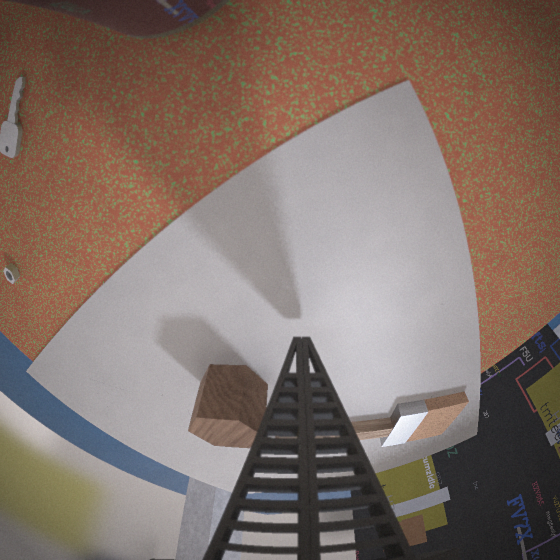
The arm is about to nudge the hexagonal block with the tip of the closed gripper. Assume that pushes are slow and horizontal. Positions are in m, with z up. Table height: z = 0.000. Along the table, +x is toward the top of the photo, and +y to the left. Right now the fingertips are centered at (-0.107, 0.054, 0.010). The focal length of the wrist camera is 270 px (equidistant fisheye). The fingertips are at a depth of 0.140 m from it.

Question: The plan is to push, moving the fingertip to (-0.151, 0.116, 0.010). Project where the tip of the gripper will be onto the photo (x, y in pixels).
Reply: (202, 382)

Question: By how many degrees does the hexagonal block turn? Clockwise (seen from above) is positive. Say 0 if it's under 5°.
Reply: -30

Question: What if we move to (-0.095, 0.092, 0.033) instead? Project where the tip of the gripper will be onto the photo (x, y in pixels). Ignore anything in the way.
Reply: (218, 356)

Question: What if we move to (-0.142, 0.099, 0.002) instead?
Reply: (228, 367)
